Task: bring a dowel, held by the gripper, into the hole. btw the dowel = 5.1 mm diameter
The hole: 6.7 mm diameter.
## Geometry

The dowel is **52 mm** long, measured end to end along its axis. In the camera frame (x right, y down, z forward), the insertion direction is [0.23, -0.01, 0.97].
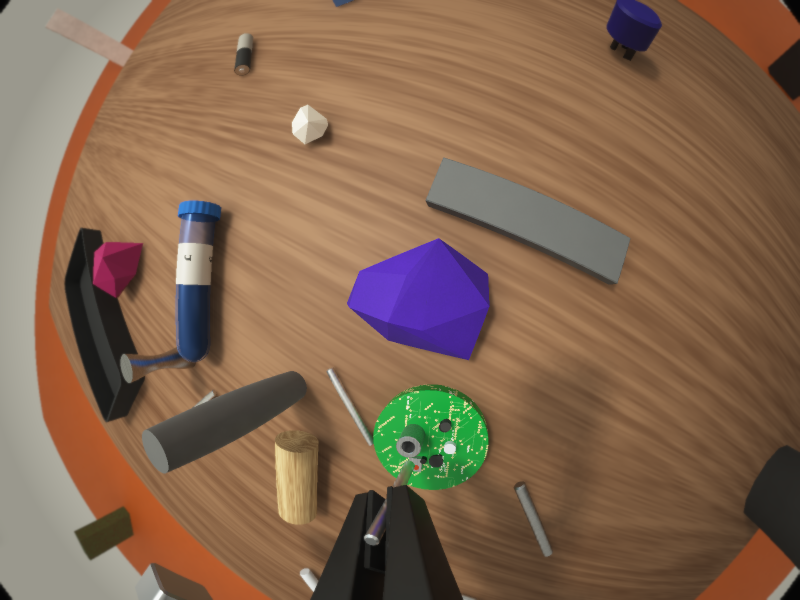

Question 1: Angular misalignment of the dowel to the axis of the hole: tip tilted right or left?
Right

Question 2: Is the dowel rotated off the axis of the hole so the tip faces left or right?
Right

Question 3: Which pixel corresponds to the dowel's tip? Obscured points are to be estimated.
[409, 464]

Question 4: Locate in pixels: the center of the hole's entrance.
[408, 447]

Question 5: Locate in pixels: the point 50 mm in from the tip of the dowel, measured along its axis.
[373, 537]

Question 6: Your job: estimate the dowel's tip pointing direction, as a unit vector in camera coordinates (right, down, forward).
[0.27, -0.01, 0.96]

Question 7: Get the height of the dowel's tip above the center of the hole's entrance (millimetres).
11.6 mm

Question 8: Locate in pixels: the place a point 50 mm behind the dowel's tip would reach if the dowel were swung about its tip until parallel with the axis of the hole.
[379, 539]

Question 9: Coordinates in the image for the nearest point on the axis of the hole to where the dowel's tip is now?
[403, 459]

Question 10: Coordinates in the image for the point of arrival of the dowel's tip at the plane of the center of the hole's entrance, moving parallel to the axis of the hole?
[414, 452]

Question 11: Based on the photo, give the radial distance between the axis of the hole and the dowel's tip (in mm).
4.0 mm
